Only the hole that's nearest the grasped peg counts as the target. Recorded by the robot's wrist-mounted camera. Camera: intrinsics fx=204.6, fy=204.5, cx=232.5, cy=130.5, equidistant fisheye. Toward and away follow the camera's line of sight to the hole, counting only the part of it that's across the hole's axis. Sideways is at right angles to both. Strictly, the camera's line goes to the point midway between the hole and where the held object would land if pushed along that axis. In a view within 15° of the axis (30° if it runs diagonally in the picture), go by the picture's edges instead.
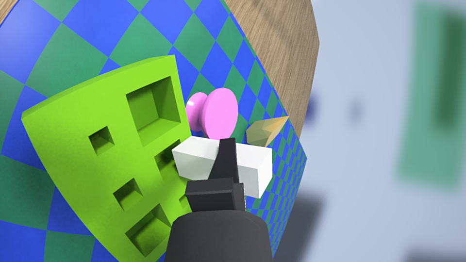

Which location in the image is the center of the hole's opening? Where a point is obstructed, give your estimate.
(171,161)
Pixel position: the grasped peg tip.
(185,155)
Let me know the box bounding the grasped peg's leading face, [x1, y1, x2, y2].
[171, 136, 196, 175]
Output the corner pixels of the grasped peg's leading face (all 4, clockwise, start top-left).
(171,150), (191,136), (196,160), (179,175)
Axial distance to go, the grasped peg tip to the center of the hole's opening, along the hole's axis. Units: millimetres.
2.4 mm
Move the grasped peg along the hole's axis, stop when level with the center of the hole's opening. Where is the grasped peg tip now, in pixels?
(183,155)
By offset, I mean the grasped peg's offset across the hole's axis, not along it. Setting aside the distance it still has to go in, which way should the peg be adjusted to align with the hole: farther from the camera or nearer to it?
Nearer
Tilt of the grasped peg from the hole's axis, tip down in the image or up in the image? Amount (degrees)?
Down, 5 degrees
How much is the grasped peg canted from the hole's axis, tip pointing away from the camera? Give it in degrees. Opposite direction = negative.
-2
